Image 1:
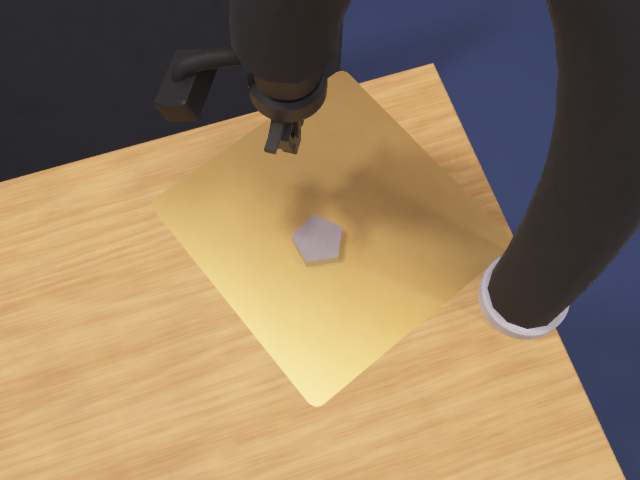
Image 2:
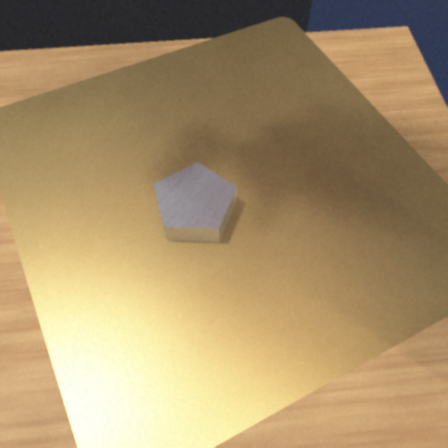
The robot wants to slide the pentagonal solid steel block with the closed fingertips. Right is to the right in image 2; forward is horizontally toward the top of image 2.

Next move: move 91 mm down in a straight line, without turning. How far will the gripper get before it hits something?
All the way
